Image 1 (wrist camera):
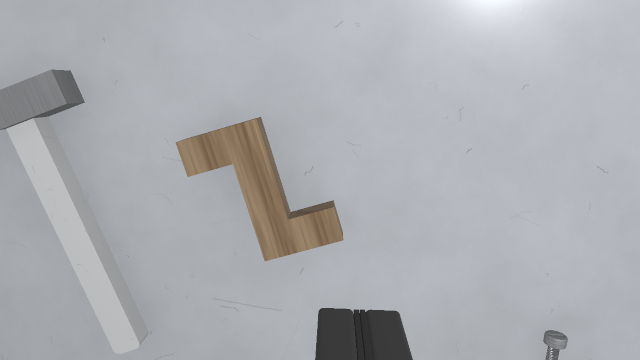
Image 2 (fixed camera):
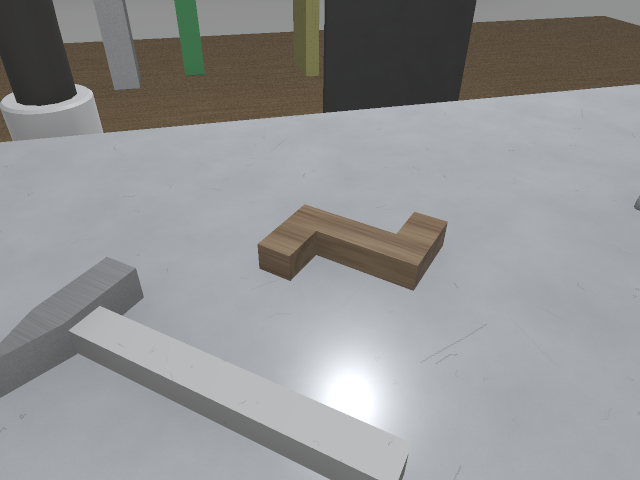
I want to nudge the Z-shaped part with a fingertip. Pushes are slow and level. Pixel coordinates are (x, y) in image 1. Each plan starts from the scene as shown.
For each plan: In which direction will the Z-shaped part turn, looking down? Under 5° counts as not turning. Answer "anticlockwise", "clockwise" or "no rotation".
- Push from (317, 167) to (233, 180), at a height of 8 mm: anticlockwise
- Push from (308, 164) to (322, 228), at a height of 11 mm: clockwise
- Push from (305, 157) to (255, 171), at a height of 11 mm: anticlockwise
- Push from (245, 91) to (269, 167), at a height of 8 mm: clockwise
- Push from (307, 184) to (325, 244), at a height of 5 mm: clockwise
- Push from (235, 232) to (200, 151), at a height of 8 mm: clockwise
